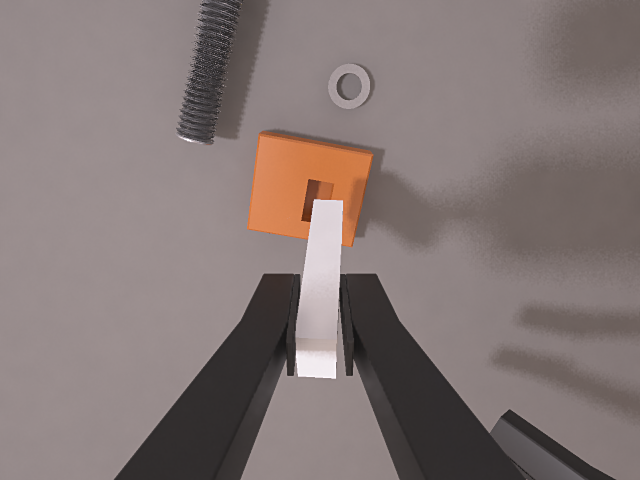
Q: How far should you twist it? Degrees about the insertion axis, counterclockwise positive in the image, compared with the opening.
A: -10

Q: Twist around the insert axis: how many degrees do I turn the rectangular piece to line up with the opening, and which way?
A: 10°, clockwise

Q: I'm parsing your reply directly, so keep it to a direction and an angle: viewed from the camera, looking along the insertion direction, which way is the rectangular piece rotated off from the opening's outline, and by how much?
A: counterclockwise 10°

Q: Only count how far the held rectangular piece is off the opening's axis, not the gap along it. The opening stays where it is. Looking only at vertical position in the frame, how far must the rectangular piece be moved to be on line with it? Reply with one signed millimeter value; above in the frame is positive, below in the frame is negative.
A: -1.2 mm

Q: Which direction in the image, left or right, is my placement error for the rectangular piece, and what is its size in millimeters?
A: Right, 4.3 mm

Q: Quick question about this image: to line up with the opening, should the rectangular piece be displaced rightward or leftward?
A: It should be displaced leftward.

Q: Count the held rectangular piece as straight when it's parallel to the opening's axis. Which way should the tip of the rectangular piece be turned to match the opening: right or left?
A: Left

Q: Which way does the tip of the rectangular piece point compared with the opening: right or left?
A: Right

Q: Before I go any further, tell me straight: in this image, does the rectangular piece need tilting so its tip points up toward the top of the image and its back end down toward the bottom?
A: No

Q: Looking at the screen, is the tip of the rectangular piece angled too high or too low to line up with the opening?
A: Too high
